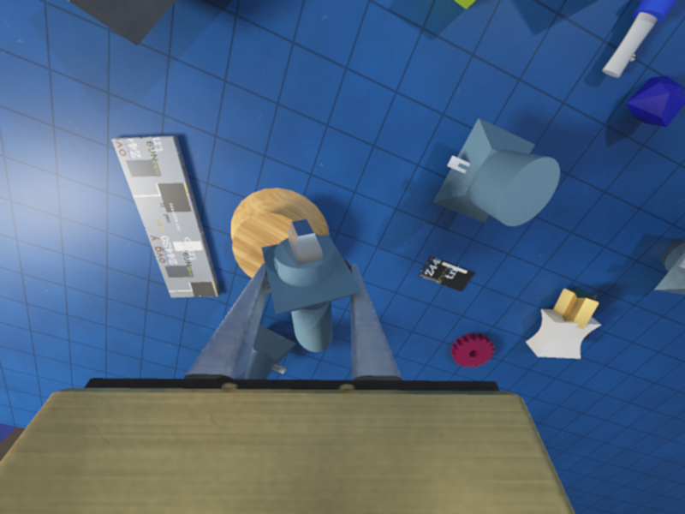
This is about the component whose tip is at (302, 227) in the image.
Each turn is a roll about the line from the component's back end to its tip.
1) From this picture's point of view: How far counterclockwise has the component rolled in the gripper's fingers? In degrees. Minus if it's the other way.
20
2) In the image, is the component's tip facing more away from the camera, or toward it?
Toward
